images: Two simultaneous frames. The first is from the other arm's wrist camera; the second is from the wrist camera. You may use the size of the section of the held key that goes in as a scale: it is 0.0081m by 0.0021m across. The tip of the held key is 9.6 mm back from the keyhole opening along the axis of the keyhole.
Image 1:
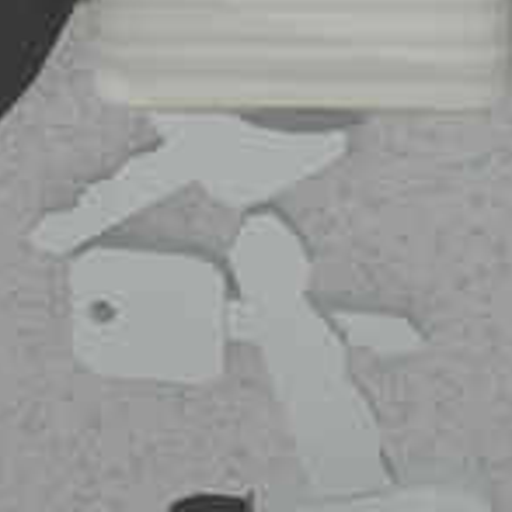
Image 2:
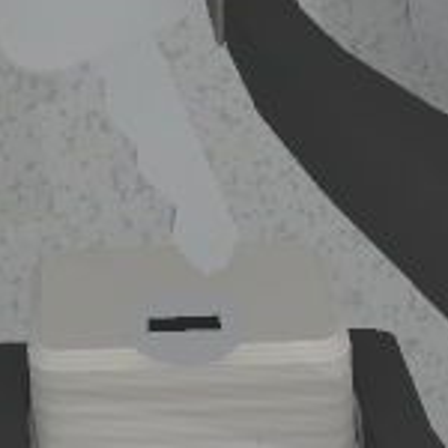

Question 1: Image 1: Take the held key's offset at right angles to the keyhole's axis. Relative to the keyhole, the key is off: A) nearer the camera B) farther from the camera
A
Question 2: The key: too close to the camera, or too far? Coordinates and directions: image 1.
Too close
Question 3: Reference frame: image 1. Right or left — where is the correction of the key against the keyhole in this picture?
Right
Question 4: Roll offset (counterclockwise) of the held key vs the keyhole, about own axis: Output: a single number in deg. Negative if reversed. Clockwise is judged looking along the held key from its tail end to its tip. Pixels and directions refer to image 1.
+5
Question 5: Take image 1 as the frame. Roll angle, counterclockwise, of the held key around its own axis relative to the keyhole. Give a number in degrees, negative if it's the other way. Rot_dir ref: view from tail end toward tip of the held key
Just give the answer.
+5
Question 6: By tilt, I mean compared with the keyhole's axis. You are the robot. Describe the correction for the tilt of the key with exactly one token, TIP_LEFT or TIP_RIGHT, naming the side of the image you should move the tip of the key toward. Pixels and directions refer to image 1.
TIP_RIGHT
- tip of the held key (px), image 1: (260, 208)
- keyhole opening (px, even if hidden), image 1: (302, 95)
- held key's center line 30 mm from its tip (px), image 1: (359, 489)
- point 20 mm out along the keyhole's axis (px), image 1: (303, 294)
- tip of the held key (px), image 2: (214, 265)
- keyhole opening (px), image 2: (183, 324)
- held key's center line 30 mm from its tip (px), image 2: (115, 36)
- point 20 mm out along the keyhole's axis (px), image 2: (171, 170)
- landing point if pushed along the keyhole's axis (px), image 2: (219, 339)
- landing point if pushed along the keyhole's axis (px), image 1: (259, 109)
